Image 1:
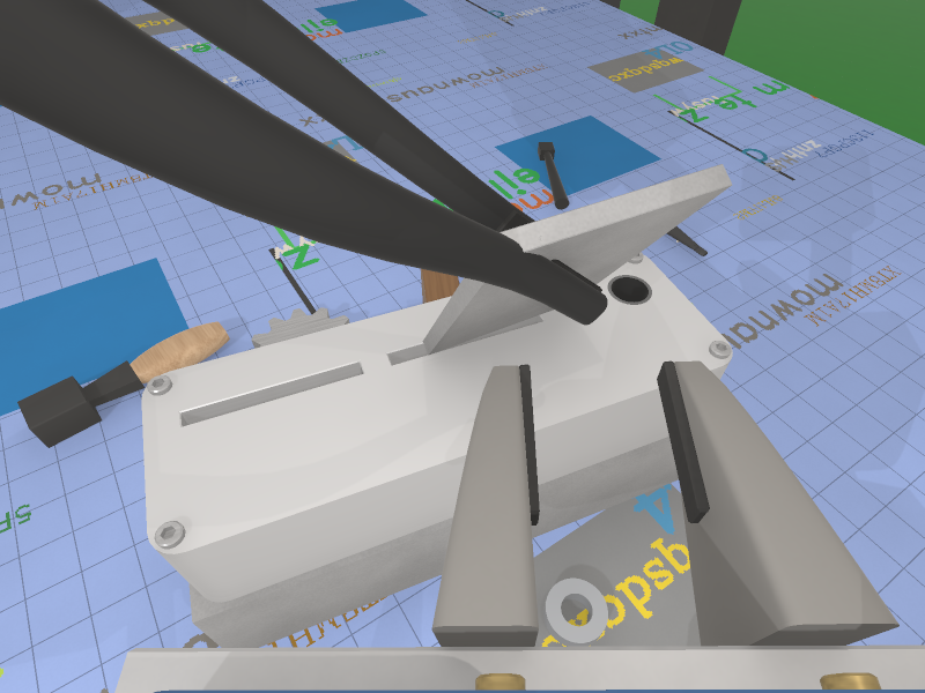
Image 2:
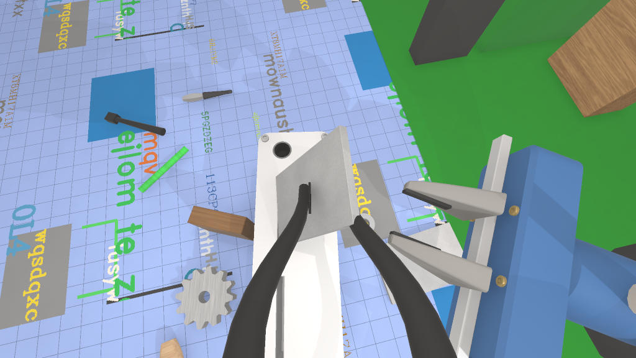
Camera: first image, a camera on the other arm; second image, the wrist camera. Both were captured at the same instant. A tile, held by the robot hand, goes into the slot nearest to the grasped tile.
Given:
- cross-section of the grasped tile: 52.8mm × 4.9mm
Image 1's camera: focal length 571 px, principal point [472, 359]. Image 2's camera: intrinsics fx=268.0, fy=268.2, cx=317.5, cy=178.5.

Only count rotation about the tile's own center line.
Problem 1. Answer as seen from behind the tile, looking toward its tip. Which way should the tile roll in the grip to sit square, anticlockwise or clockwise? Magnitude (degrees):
4° clockwise
